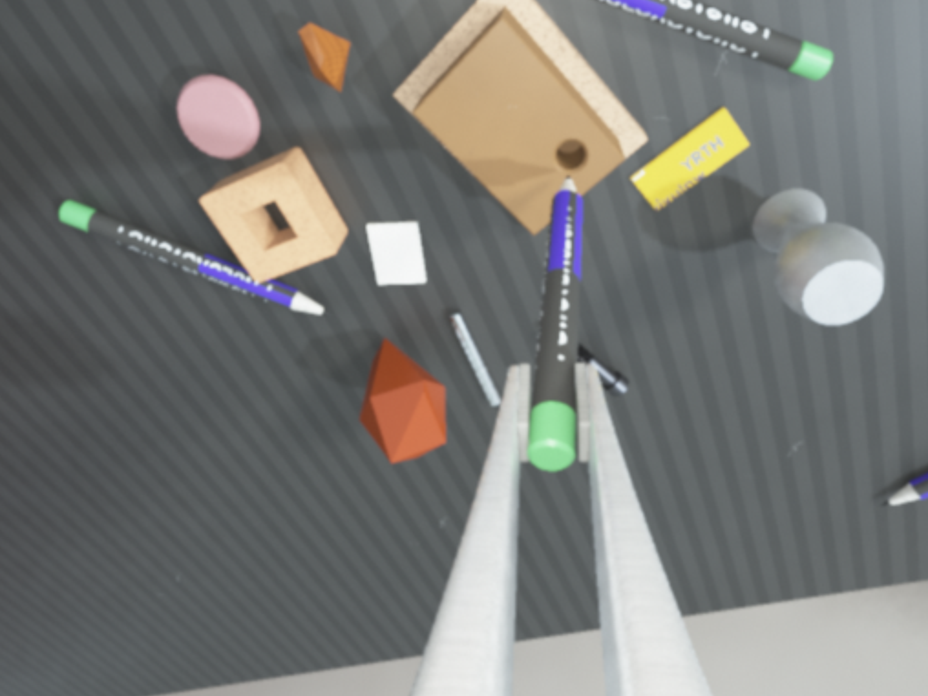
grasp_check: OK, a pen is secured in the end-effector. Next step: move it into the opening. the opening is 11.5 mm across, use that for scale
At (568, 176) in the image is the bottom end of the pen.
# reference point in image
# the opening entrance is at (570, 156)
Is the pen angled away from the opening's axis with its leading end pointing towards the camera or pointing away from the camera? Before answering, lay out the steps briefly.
Leading end at (568, 176)
50 mm back along its center line: (563, 249)
If it were straight, that would be at (573, 232)
The difference has a component of 16.8 px away from the camera
At about 2.81 px/mm, that's 16.8 / 2.81 = 6.0 mm
Its back end leans asin(6.0 / 50) = 7° that way, so its leading end points towards the camera
So: towards
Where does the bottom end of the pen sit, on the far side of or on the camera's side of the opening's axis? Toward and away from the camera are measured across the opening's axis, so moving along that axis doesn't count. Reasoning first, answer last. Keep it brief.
Leading end at (568, 176), opening at (570, 156)
Gap along the axis ≈ 5.2 mm
Pushed straight in, it lands at (567, 171)
Its miss has a component of 14.6 px away from the camera
Scale that way ≈ 2.52 px/mm
Offset = 14.6 / 2.52 = 5.8 mm
So: far side
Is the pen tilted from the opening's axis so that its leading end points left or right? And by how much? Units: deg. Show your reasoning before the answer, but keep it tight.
Leading end at (568, 176)
50 mm back along its center line: (563, 249)
If it were straight, that would be at (573, 232)
The difference has a component of 11.5 px left
At about 3.12 px/mm, that's 11.5 / 3.12 = 3.7 mm
Its back end leans asin(3.7 / 50) = 4° that way, so its leading end points right
So: right, 4 deg
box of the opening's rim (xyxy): [555, 141, 585, 171]
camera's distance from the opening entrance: 26.1 cm
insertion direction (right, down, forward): [0.08, -0.58, 0.81]
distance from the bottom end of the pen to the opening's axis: 6.0 mm
